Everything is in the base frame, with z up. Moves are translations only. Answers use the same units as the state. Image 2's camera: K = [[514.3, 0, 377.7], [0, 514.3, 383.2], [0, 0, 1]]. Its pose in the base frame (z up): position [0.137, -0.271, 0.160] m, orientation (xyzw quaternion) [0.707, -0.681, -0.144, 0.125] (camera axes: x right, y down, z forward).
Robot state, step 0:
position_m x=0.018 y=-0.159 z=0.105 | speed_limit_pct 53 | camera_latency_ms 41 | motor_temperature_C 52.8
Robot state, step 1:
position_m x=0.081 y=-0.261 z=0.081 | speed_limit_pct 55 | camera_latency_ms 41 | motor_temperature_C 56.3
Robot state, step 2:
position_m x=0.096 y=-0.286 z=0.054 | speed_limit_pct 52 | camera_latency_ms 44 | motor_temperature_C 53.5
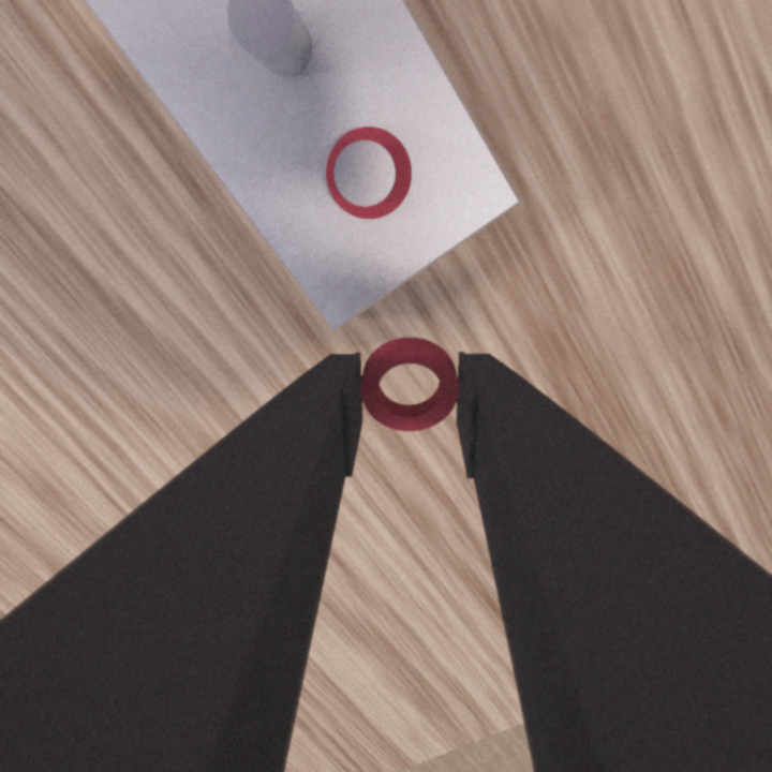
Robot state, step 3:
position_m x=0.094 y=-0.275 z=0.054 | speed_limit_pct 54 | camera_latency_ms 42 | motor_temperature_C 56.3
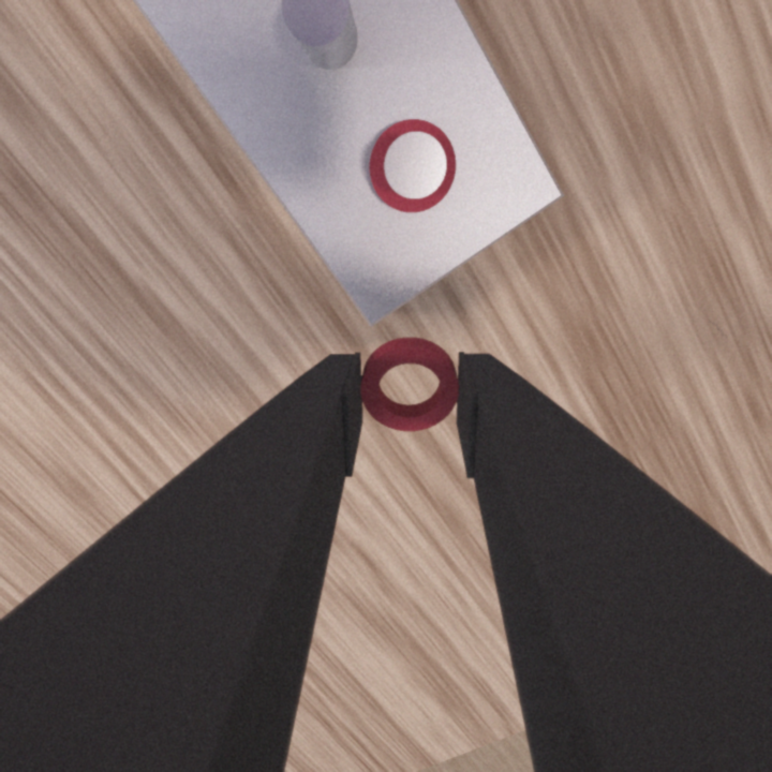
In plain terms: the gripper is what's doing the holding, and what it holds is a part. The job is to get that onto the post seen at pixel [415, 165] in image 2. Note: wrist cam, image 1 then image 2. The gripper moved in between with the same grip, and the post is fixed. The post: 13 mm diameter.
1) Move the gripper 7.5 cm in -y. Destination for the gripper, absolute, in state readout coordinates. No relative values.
x=0.094 y=-0.350 z=0.054
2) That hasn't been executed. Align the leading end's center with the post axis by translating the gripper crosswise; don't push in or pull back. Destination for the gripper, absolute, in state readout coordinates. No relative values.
x=0.138 y=-0.274 z=0.054
